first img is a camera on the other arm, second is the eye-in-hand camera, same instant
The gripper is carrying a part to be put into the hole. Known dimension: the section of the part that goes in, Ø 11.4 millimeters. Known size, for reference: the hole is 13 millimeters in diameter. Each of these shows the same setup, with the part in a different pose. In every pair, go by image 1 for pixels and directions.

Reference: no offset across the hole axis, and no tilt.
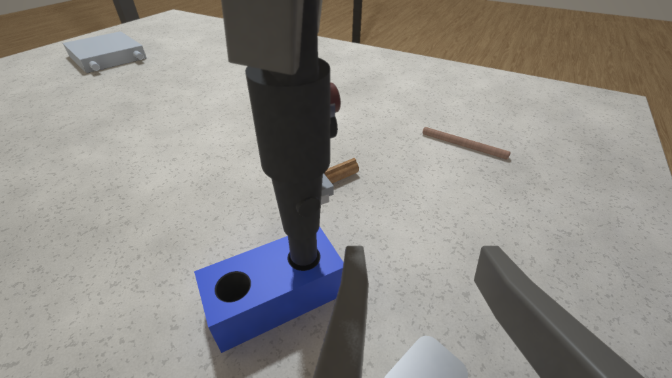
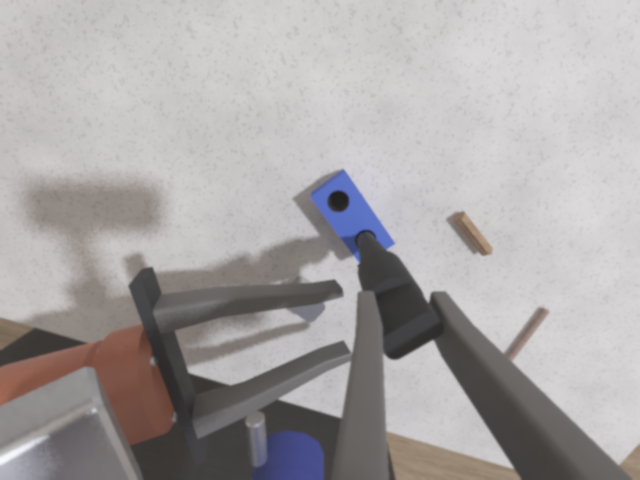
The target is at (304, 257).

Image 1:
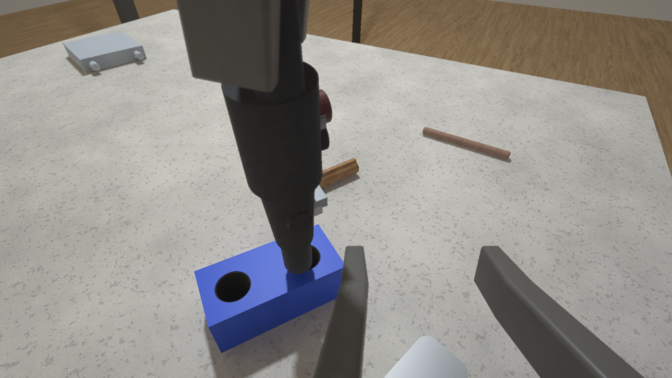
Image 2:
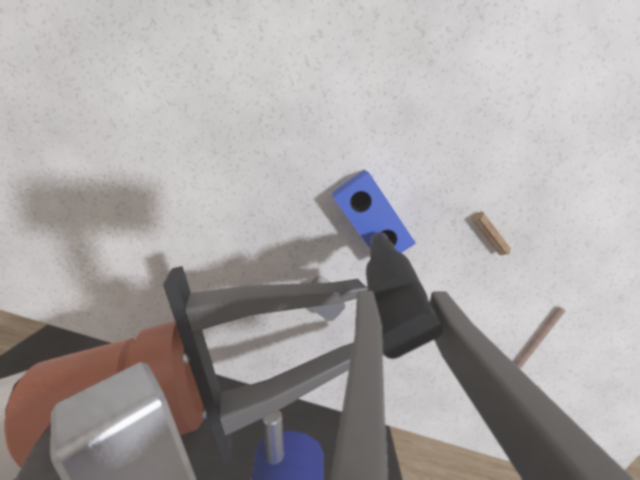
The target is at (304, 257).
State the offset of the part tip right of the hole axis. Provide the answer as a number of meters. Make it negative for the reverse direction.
-0.003
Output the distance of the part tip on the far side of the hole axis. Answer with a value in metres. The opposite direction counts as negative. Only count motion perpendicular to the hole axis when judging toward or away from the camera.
-0.005
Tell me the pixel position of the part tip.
(298, 261)

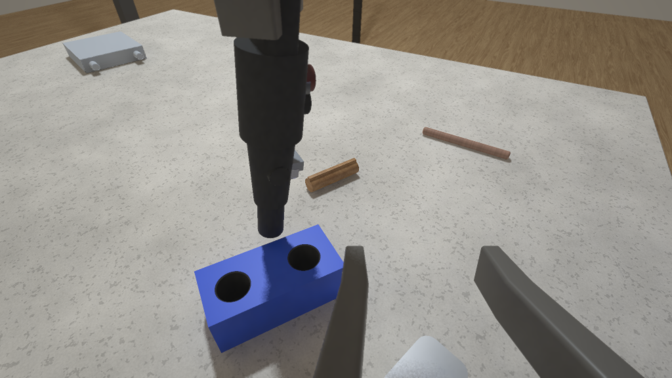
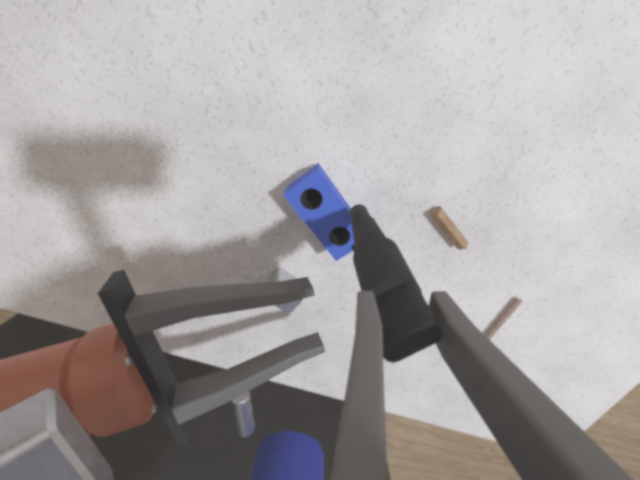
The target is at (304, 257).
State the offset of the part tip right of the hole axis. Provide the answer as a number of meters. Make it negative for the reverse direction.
-0.013
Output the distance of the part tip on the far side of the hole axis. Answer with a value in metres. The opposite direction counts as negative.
0.016
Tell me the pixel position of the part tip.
(270, 229)
